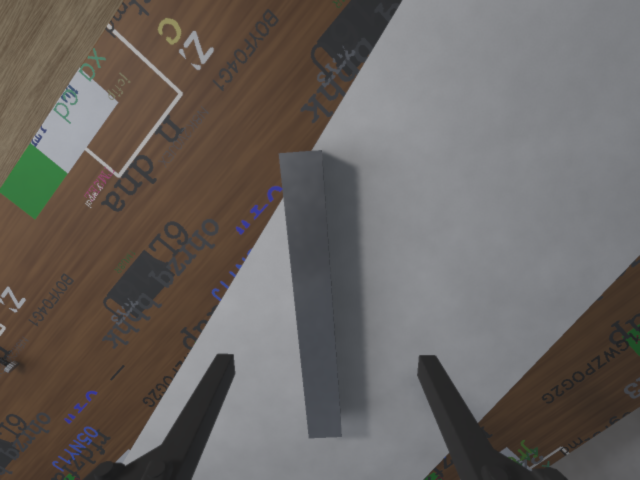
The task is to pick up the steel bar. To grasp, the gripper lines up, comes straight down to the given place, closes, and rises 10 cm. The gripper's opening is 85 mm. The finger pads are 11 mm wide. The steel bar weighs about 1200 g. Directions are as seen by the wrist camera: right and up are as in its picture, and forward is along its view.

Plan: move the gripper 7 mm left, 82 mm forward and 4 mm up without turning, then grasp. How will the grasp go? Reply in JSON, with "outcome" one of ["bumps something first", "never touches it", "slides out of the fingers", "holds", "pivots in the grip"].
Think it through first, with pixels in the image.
Open fingertips: [255, 314] and [372, 315]
Their height above the table: 29 mm
Way in: clear.
Between the pads: nothing. They close 4 mm short of it.
Answer: {"outcome": "never touches it"}
